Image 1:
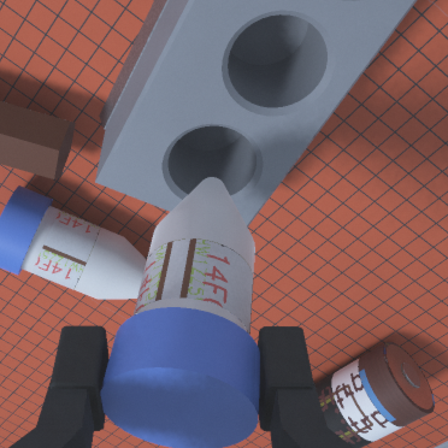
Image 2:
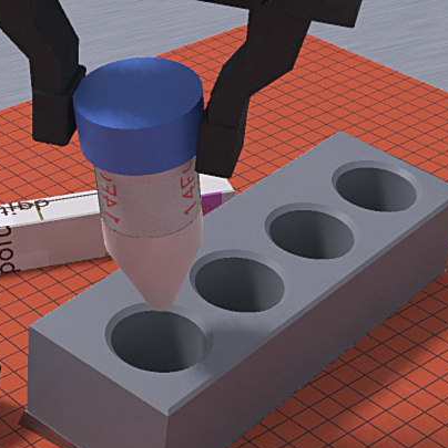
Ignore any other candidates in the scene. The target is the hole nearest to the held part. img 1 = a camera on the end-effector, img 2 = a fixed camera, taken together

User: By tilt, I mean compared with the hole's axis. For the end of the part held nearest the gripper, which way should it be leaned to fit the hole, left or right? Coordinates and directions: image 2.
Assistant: right

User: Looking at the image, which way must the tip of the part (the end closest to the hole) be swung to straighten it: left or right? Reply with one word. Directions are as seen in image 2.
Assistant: left

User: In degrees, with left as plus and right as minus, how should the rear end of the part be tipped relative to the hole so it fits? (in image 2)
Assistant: -9°

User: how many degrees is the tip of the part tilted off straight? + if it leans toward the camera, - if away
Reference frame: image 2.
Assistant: -3°

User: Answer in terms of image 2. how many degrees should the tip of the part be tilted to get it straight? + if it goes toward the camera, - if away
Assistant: +3°

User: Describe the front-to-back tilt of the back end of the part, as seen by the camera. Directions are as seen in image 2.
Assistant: Leaning toward the camera

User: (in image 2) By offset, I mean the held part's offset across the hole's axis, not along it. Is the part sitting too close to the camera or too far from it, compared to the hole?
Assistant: Too far

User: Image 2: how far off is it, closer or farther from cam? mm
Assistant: farther, 1.2 mm

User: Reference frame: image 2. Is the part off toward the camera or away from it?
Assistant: away
